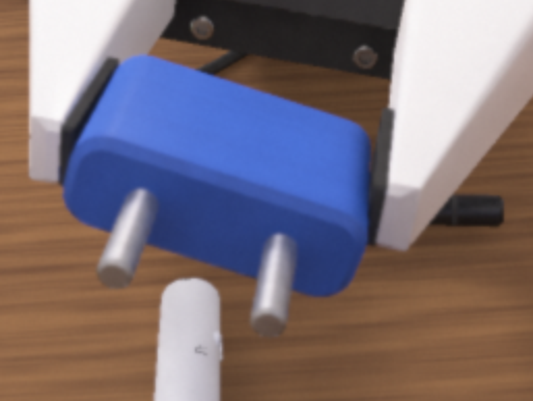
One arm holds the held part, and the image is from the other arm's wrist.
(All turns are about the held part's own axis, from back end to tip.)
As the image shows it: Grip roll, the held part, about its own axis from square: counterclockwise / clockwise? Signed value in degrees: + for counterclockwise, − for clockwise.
-10
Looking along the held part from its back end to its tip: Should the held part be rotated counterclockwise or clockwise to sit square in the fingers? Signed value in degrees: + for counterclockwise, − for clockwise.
-10
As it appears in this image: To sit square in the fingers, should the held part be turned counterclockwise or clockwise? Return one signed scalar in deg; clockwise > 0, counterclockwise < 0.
-10
